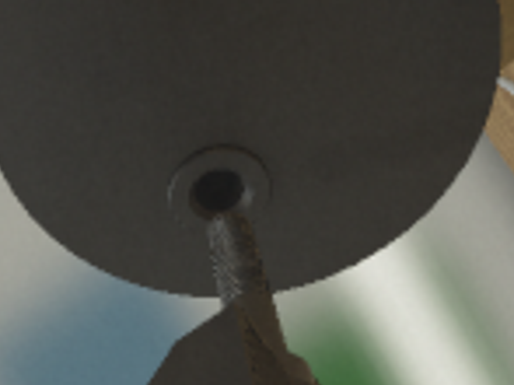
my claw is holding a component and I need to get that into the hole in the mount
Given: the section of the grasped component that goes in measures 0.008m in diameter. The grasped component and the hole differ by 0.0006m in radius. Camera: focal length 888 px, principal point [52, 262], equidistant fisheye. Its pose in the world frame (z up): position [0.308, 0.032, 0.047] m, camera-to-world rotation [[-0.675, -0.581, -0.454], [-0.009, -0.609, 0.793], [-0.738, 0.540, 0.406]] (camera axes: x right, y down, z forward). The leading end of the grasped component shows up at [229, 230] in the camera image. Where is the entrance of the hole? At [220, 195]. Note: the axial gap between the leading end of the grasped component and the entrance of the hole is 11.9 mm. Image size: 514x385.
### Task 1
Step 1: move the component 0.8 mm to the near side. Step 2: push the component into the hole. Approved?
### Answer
Not yet. That move goes the wrong way. Swing the component's back end 3.0° to the far side, pivoting on its tip. Move the component 0.8 mm to the far side. Then slide it straight in.
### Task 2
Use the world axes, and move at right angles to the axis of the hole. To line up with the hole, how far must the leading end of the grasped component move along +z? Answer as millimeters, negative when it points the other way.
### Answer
0.0
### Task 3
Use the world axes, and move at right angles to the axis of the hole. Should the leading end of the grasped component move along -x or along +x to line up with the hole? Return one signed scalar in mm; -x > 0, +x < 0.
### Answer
+0.9
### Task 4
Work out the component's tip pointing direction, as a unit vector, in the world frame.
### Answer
[-0.05, 1.00, 0.01]
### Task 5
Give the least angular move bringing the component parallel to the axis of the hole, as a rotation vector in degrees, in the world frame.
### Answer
[0, 0, -3]
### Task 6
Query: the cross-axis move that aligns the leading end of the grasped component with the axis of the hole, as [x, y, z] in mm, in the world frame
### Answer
[-0.9, 0.0, 0.0]
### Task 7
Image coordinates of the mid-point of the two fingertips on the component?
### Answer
[246, 358]
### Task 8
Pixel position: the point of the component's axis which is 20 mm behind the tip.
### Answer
[247, 303]
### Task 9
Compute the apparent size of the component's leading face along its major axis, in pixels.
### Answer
45 px
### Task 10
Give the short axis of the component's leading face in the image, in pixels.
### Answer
37 px
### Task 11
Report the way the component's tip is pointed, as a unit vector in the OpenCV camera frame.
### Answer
[0.02, -0.57, 0.82]
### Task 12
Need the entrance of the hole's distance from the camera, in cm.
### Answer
16.1 cm
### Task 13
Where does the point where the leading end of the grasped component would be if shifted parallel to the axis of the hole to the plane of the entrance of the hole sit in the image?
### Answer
[217, 192]
